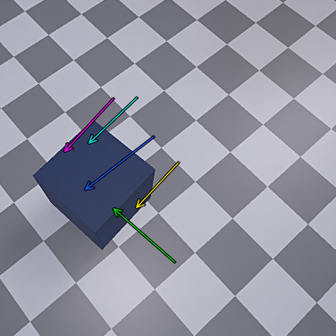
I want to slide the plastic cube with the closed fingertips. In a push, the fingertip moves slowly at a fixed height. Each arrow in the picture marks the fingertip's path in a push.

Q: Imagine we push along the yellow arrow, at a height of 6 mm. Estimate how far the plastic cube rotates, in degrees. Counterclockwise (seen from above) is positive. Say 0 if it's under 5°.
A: -34
